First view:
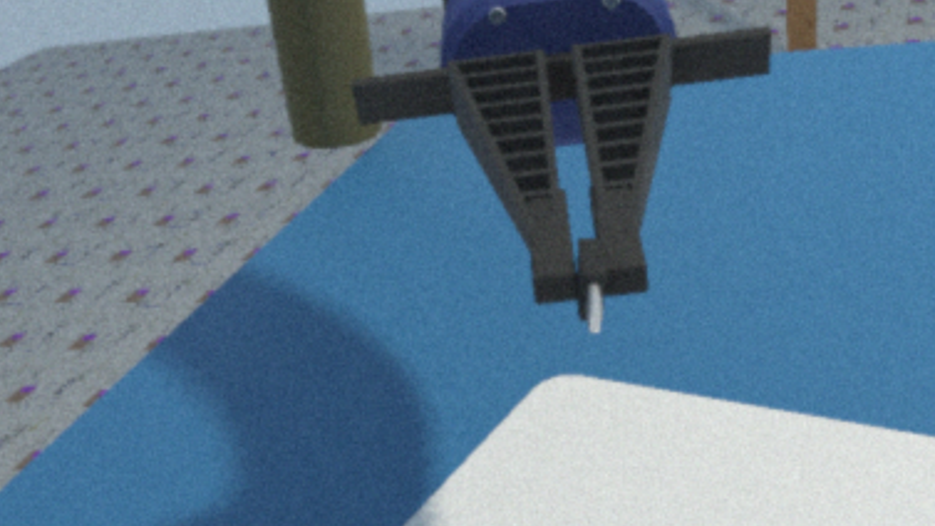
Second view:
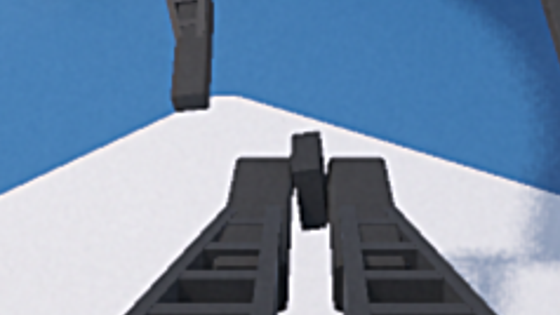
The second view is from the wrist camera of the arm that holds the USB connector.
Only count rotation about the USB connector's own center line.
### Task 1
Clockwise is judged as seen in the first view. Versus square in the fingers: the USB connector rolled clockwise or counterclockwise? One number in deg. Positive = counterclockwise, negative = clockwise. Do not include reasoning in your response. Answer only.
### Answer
-7.8
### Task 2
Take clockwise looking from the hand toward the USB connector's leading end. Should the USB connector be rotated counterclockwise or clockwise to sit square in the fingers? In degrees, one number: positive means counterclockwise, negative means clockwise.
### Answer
-7.8
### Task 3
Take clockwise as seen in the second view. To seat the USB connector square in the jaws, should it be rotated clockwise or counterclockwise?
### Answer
clockwise
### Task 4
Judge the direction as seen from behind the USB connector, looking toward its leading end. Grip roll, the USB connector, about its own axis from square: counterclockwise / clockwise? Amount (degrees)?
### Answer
7.8° counterclockwise
